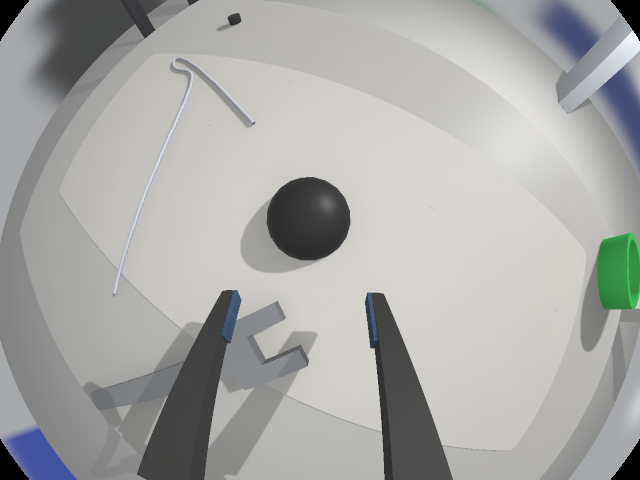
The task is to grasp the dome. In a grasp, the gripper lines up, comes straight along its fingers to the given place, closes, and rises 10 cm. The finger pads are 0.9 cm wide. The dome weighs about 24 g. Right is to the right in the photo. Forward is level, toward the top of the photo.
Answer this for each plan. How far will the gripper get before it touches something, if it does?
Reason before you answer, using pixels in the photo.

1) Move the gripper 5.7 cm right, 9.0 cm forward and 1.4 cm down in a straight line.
Path of the gripper's tip: (301, 297) to (392, 152)
Height above the table: 2.8 cm to 1.4 cm
After 4.3 cm, a finger hits the dome at (285, 234).
Answer: About 4.3 cm
